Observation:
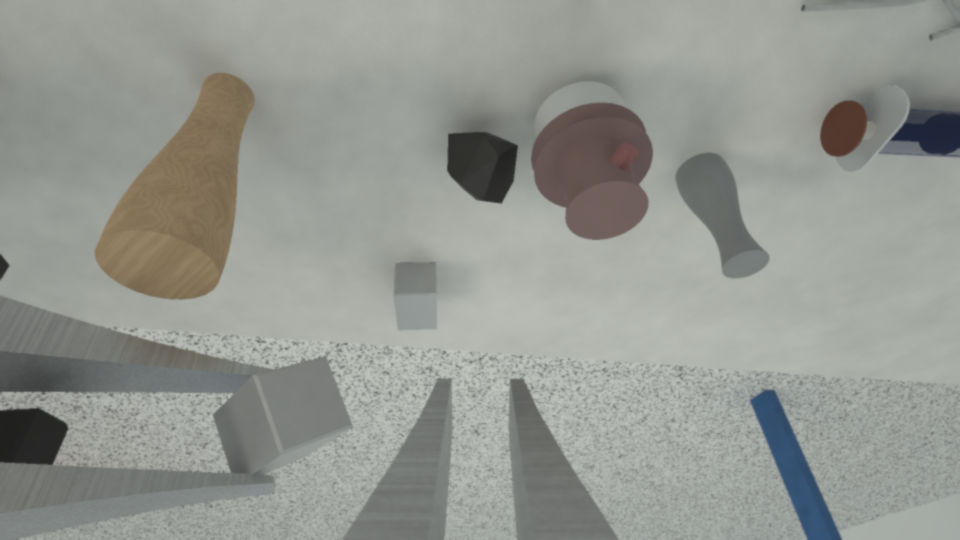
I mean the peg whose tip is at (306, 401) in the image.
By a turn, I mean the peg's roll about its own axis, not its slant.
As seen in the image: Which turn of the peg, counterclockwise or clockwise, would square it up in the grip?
clockwise

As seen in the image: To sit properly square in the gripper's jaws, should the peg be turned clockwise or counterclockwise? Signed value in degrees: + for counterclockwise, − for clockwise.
-30
